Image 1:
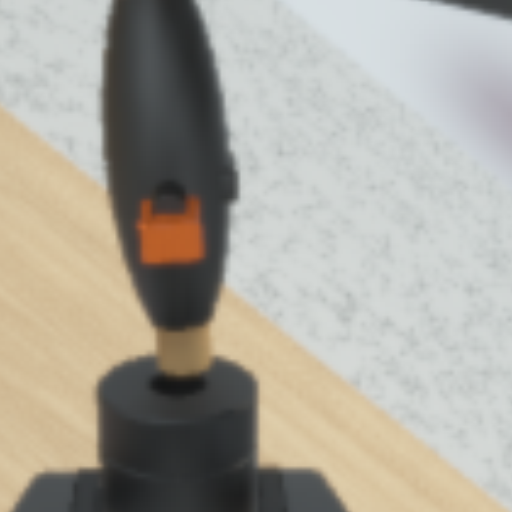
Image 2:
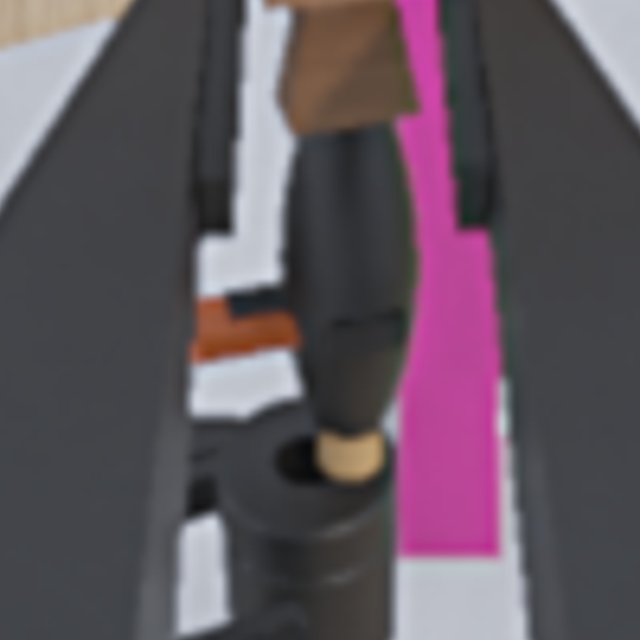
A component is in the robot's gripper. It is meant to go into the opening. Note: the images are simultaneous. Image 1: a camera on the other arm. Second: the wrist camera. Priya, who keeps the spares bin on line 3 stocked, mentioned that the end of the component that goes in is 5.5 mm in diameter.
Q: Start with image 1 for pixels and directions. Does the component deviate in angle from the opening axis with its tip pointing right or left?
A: right
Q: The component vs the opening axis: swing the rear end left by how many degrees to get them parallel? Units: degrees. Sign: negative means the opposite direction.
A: -4.3
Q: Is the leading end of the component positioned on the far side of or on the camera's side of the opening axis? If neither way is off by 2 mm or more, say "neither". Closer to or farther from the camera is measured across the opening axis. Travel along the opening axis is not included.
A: far side
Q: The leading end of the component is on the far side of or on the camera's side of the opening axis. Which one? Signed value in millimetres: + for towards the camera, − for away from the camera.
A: -4
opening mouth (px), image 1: (177, 383)
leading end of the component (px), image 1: (185, 363)
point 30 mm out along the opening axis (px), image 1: (174, 73)
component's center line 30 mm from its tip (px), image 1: (158, 59)
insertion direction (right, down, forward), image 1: [0.00, 0.88, 0.47]
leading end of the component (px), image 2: (351, 455)
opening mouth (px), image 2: (306, 460)
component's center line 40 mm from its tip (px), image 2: (347, 70)
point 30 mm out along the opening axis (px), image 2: (298, 200)
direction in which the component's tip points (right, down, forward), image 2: [0.00, 0.89, 0.46]
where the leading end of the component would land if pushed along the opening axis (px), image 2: (351, 458)
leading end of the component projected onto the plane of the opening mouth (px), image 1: (185, 366)
